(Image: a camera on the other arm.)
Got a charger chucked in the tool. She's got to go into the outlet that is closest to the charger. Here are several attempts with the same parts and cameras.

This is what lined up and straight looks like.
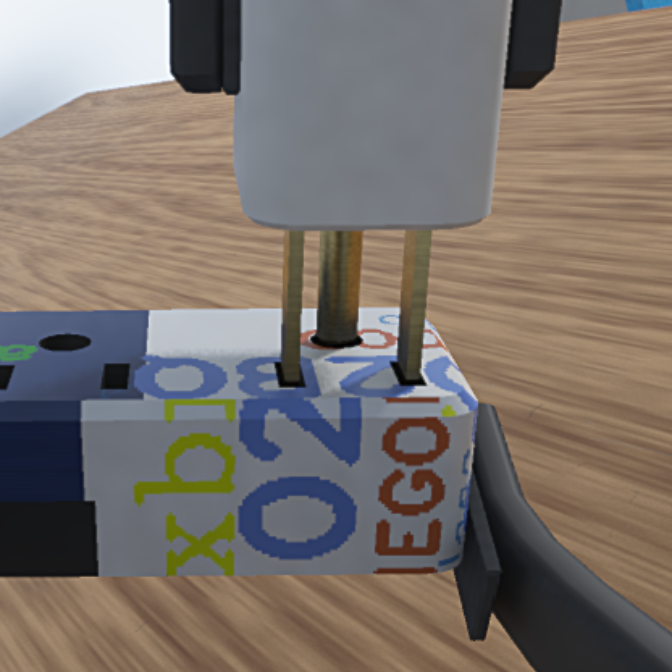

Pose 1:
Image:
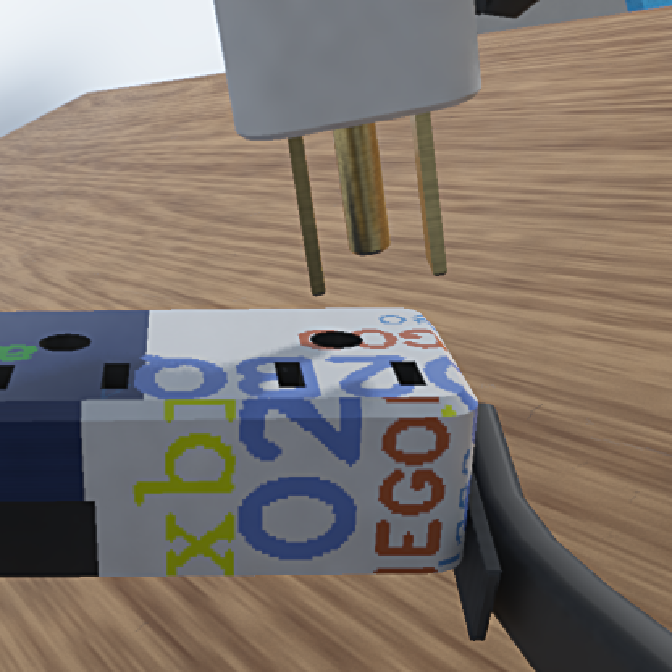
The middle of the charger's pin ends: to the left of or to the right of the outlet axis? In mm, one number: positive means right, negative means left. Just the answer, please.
+2.9
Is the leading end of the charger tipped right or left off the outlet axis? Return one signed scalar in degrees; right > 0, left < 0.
+11
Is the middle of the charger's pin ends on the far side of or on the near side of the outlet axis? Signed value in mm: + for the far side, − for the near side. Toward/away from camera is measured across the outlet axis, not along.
+4.6
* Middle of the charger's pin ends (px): (374, 264)
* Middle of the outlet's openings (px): (342, 357)
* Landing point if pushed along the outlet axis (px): (369, 344)
